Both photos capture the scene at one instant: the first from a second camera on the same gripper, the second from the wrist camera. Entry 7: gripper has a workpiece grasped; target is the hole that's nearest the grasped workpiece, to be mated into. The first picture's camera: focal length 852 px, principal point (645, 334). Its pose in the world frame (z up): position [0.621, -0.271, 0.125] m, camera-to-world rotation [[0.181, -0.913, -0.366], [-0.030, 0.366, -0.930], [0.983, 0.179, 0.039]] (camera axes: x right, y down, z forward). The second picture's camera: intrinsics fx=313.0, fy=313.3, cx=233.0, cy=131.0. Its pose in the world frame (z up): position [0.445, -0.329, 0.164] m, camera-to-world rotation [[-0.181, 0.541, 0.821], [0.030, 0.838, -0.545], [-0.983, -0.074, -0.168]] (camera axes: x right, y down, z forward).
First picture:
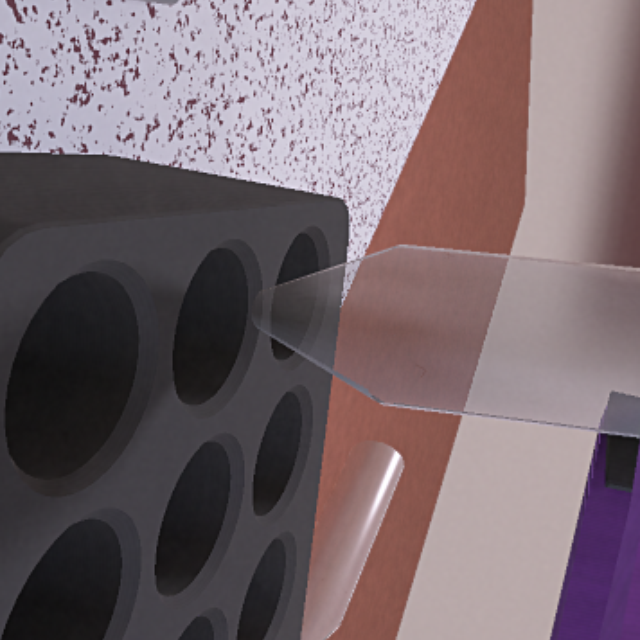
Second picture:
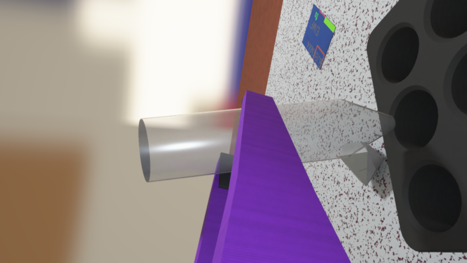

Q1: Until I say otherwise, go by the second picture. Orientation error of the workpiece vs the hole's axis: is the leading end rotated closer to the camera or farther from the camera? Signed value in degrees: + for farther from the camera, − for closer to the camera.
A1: -1

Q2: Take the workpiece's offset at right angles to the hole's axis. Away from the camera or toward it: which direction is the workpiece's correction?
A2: Toward the camera.

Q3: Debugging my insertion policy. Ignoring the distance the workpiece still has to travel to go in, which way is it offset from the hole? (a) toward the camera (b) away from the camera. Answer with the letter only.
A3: b
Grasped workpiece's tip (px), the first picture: (263, 309)
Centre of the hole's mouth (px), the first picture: (222, 328)
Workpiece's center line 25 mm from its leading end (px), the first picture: (393, 324)
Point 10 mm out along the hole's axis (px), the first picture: (276, 338)
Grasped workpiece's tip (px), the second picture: (390, 122)
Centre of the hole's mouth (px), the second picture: (410, 119)
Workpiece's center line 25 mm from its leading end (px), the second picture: (343, 128)
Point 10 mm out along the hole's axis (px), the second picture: (391, 117)
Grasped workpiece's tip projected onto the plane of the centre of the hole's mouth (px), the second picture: (403, 123)
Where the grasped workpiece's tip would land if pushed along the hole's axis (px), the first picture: (224, 302)

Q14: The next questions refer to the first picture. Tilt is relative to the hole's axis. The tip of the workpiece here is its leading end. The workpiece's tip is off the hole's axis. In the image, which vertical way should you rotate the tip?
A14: Up

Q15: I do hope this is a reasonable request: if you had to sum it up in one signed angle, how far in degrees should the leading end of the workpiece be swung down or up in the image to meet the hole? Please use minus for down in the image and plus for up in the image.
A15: +3°

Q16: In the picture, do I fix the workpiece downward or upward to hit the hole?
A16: Fix it downward in the picture.

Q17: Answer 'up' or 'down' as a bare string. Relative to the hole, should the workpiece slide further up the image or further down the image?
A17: down
